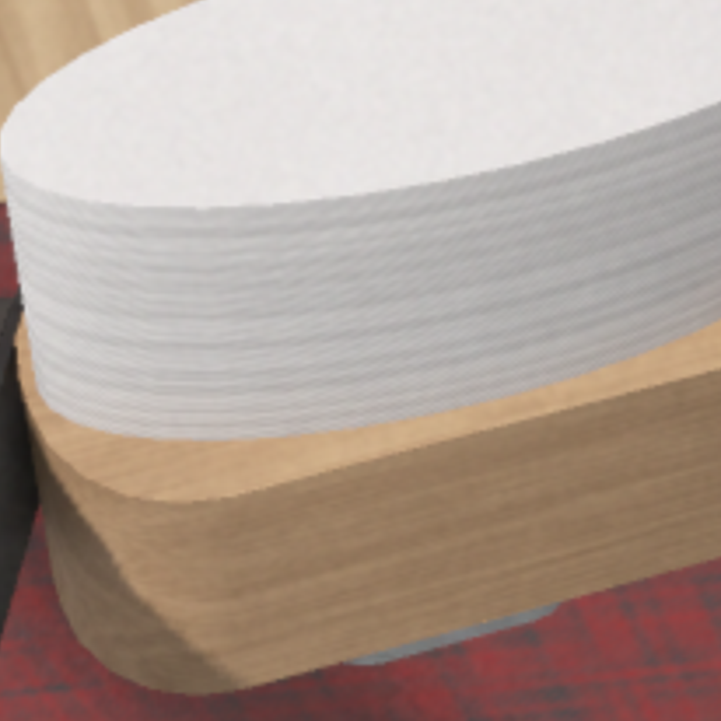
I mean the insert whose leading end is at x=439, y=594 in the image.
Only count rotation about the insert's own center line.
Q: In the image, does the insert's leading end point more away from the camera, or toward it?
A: away
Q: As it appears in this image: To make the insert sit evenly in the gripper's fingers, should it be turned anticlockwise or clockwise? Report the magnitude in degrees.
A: 19° clockwise
